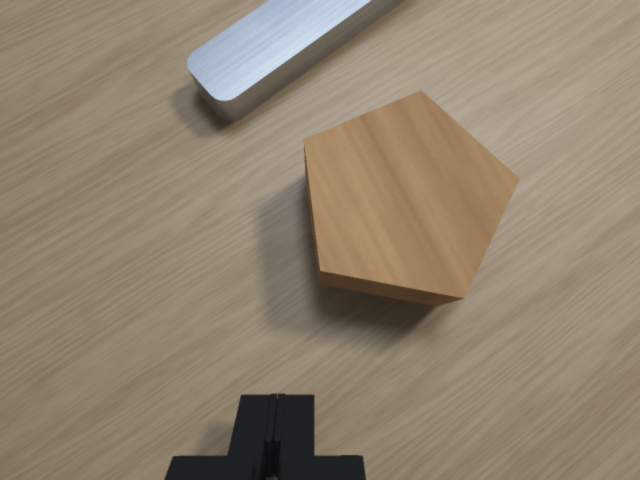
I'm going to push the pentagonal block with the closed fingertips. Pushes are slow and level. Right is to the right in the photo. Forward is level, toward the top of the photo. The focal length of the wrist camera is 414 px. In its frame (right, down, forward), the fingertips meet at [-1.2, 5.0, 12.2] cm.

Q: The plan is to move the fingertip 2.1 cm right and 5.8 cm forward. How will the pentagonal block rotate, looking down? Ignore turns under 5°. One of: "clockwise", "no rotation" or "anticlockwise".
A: clockwise

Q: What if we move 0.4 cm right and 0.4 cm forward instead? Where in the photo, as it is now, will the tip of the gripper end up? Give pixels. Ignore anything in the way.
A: [292, 394]

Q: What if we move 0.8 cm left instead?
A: [252, 410]

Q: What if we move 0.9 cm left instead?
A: [249, 410]
